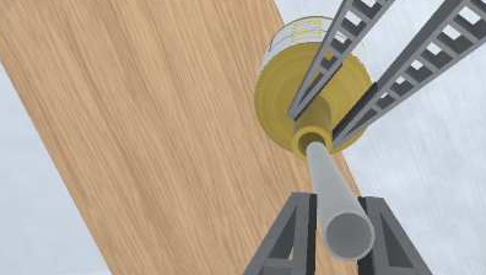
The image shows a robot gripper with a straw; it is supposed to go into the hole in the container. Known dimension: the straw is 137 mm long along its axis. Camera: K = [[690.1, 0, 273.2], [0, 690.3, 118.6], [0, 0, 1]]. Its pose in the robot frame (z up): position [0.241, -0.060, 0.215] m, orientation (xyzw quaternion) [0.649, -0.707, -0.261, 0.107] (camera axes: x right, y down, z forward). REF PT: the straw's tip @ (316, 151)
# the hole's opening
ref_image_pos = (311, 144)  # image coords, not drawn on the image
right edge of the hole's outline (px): (325, 145)
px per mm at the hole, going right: 2.9
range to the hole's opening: 23.6 cm
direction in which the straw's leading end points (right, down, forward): [0.03, -0.03, 1.00]
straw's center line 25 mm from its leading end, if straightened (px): (314, 187)
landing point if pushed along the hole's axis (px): (316, 135)
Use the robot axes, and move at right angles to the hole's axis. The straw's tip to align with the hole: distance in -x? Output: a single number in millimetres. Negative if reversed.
3.1
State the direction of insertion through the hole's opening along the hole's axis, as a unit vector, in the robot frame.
[-0.14, 0.13, -0.98]
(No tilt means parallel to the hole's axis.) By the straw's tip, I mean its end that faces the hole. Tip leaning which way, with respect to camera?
Away from the camera.
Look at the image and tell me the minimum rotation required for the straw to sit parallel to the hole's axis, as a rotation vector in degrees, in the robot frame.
[-5, -20, -2]
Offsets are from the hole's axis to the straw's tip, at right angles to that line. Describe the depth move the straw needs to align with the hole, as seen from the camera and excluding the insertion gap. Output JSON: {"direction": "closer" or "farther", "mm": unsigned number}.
{"direction": "farther", "mm": 3.4}
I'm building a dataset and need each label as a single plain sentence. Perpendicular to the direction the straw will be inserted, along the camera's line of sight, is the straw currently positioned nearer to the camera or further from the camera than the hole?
It is positioned nearer to the camera.
